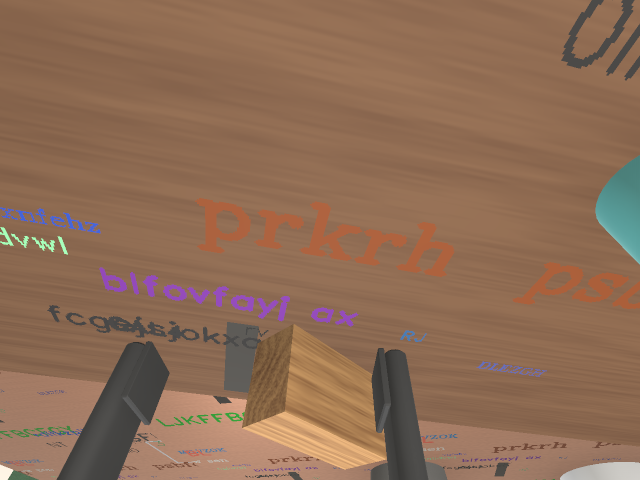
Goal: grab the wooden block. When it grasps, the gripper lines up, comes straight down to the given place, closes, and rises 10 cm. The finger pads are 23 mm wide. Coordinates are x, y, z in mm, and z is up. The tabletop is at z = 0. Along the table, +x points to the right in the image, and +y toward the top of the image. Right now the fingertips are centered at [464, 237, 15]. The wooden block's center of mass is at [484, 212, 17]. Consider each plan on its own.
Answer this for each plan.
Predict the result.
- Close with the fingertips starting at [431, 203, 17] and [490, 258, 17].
It's held firmly, and lifts cleanly.
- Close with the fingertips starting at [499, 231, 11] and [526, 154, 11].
A finger catches its edge, and pushes it aside.
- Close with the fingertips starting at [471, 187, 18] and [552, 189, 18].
It slips out as the fingers close.
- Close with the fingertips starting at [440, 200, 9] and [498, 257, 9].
It's held firmly, and lifts cleanly.
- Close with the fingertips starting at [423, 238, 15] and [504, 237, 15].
It slips out as the fingers close.
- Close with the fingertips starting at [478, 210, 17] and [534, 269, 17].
A finger hits the wooden block on the way in.
